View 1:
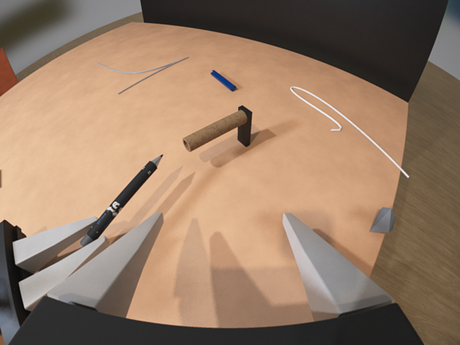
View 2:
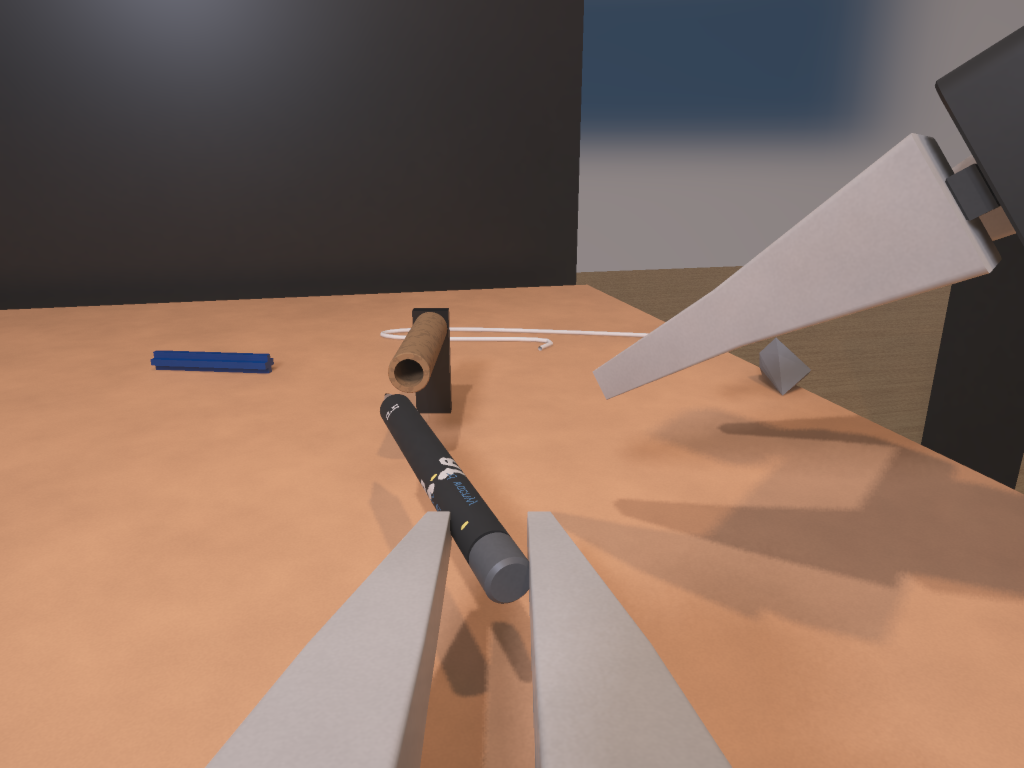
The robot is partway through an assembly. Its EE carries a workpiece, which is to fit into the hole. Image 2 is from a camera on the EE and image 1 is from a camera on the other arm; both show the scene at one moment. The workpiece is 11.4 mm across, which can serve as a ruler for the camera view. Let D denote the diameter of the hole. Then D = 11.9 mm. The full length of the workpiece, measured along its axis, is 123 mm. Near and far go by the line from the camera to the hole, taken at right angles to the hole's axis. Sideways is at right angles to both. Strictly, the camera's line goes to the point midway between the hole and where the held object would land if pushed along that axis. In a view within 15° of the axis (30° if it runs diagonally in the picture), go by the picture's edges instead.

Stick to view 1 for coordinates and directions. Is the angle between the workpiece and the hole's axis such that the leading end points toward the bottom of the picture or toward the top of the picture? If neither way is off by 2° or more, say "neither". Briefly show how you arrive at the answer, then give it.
Leading end at (162, 154)
50 mm back along its center line: (131, 189)
If it were straight, that would be at (121, 177)
The difference has a component of 14.3 px toward the bottom of the picture
At about 1.0 px/mm, that's 14.3 / 1.0 = 14.3 mm
Its tail end leans asin(14.3 / 50) = 17° that way, so its leading end points toward the top of the picture
=> up

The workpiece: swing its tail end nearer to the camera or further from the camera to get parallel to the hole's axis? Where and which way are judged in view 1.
further

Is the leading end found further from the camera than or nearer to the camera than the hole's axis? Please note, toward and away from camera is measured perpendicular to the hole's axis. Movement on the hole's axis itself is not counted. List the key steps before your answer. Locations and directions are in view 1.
View 1: leading end at (162, 154), hole at (186, 145)
View 2: leading end at (386, 394), hole at (408, 373)
Let g be the gap along the axis, d the offset away from view 1's camera, and s the offset downward in view 1
s ≈ -3.1 mm
In view 1 it looks 26.5 mm out along the axis: 0.96 g + 0.27 d = 26.5
In view 2 it looks 10.6 mm out along the axis: 0.32 g + 0.9 d + 0.28 s = 10.6
Solving: g = 26.7 mm, d = 3.3 mm
=> further
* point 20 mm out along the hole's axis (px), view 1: (170, 153)
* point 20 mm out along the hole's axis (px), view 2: (401, 388)
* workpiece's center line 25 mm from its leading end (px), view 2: (402, 418)
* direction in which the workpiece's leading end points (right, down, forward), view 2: [-0.37, -0.31, 0.87]
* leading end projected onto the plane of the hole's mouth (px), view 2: (397, 373)
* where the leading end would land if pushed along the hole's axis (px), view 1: (184, 143)
